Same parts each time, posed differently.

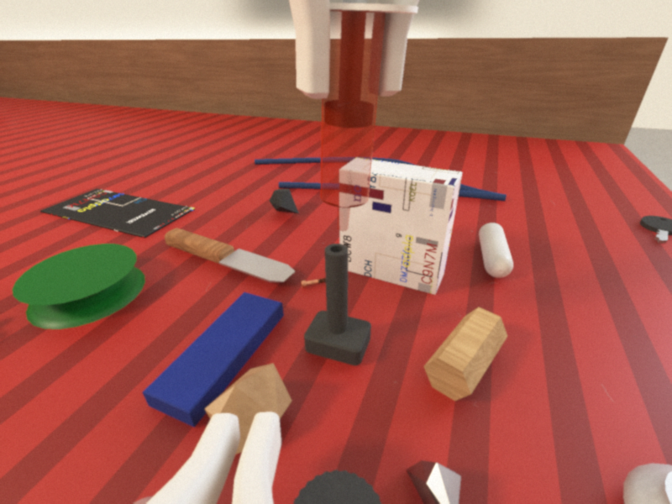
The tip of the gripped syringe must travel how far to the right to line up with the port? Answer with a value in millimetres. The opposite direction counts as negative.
-2.8

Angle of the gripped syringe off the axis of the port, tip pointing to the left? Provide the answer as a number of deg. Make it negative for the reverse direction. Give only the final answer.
+3

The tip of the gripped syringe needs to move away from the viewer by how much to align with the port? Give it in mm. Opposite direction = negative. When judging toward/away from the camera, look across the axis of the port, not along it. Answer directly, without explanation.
-1.3
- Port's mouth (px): (336, 249)
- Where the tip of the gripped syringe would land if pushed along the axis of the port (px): (342, 247)
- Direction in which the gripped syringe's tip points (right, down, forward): [-0.03, 0.84, 0.54]

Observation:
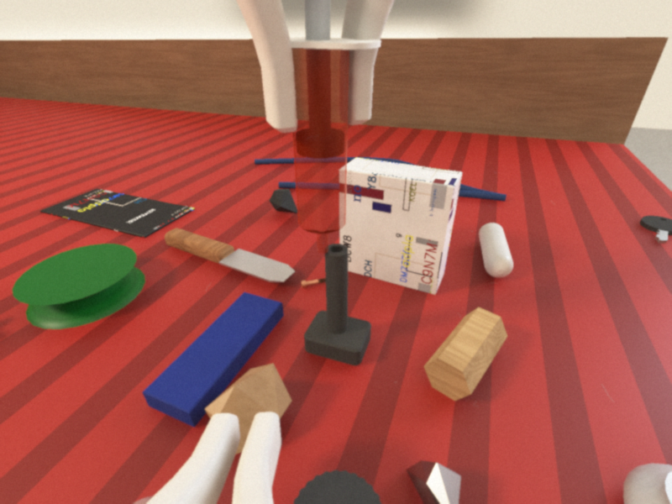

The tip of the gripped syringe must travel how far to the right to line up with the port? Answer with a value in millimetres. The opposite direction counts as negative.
+5.9

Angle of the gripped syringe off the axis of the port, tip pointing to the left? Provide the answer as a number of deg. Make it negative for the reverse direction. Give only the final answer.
+1

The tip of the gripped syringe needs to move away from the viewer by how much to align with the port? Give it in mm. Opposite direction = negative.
+1.9
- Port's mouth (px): (336, 249)
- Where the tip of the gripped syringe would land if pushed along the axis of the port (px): (322, 251)
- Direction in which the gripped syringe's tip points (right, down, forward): [0.00, 0.83, 0.56]

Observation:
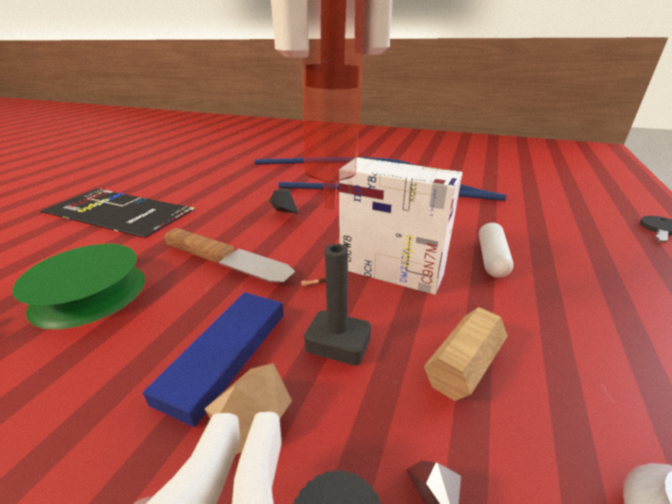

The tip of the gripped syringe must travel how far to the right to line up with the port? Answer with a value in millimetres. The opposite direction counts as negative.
+2.4

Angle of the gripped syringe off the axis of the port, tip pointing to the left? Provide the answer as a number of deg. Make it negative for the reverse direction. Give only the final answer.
+2

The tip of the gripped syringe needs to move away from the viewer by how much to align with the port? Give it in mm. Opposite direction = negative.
+3.6
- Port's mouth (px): (336, 249)
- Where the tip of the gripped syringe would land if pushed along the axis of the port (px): (330, 253)
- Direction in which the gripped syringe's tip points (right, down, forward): [-0.03, 0.86, 0.52]
